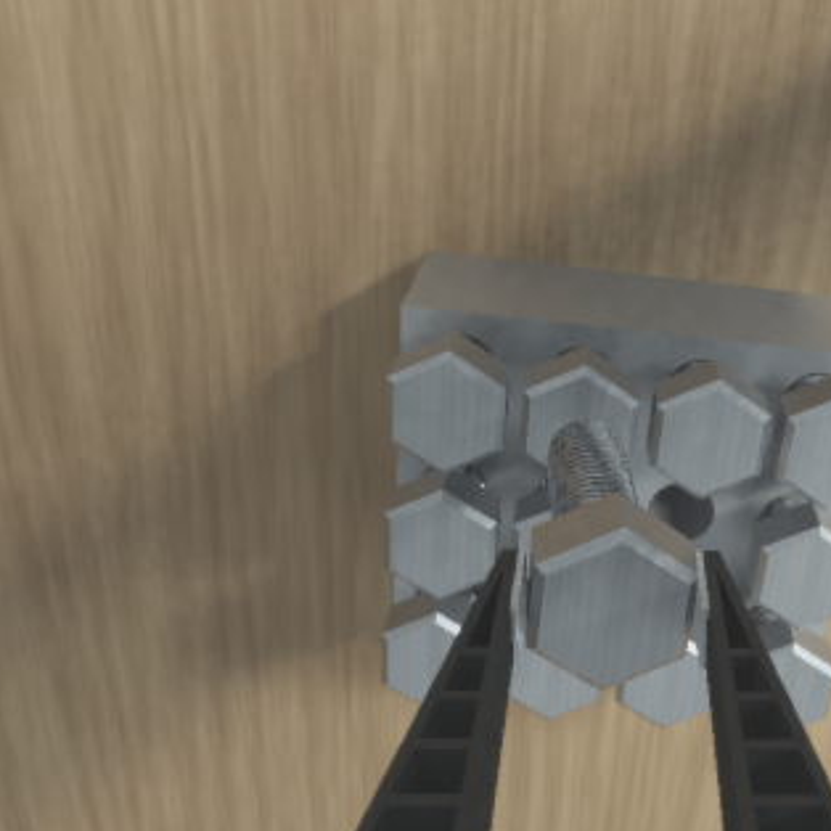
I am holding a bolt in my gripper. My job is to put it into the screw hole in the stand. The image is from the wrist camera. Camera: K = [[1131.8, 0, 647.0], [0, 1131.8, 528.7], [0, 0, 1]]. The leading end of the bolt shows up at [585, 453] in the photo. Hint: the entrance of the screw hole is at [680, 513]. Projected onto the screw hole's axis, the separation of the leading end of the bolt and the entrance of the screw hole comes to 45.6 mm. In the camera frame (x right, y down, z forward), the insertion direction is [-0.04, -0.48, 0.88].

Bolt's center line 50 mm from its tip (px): [605, 571]
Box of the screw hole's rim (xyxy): [646, 482, 714, 542]
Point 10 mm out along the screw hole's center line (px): [683, 531]
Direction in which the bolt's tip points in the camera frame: [-0.11, -0.44, 0.89]
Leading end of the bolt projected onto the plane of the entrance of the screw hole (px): [587, 373]
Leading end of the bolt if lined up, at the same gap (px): [694, 609]
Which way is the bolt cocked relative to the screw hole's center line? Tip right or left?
Left
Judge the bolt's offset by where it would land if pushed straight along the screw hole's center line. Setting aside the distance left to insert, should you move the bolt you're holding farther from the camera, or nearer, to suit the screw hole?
Farther
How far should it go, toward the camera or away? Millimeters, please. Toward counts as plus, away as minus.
-39 mm
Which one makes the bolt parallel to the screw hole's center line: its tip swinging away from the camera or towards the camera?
Towards
